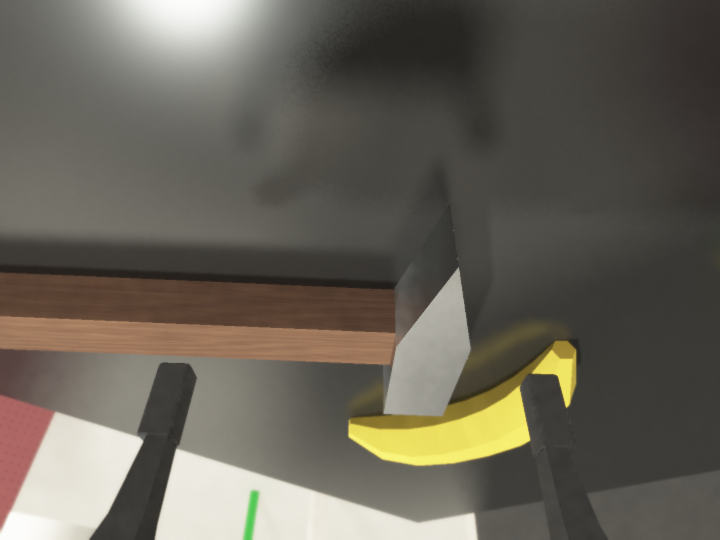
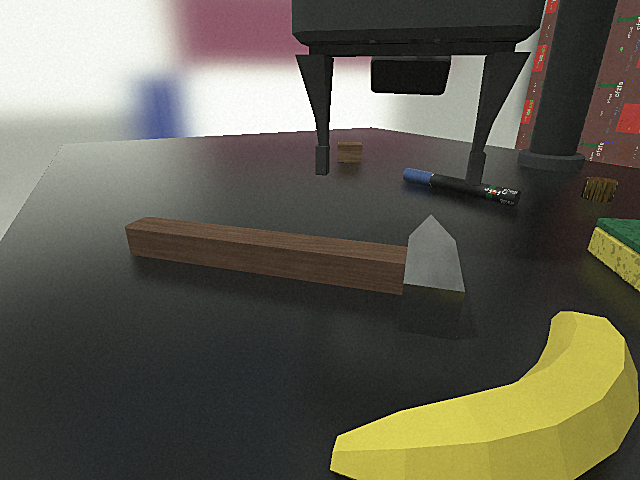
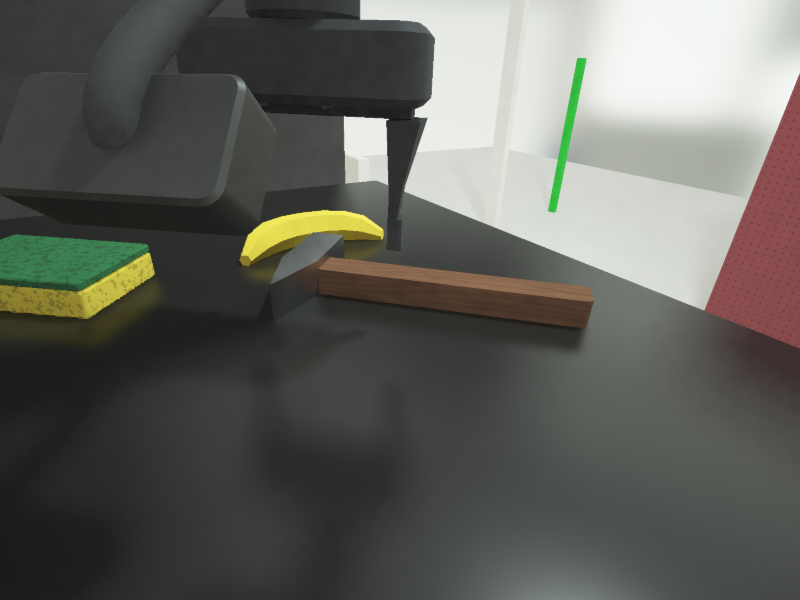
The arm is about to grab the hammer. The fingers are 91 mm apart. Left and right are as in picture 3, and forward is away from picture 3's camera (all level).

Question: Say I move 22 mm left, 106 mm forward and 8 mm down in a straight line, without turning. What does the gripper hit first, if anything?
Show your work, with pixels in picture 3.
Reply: Path of the gripper's tip: [317, 240] to [312, 206]
Height above the table: 55 mm to 47 mm
Nothing is in the way.
Answer: Nothing
